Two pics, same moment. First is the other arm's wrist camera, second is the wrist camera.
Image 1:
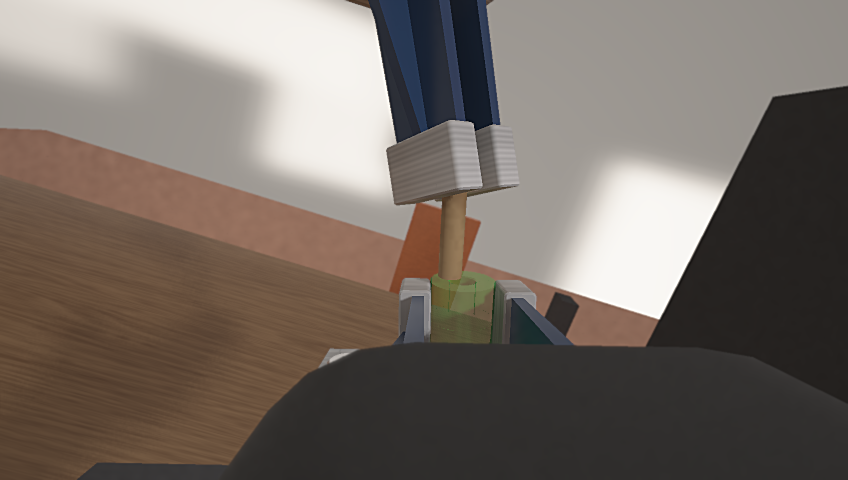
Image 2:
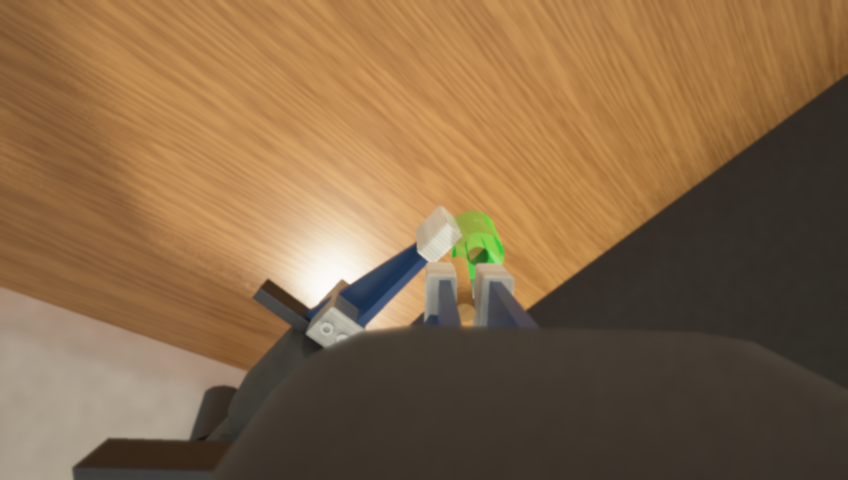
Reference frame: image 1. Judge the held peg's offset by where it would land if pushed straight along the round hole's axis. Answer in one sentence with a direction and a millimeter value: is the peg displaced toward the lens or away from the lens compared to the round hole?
It is displaced 7 mm toward the lens.
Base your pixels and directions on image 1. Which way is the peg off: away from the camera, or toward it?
toward
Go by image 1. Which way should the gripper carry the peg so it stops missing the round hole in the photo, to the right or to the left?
It should carry it to the right.
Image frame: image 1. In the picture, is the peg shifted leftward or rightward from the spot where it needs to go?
It's shifted leftward.
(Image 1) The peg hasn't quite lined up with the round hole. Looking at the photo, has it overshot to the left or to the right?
It has overshot to the left.
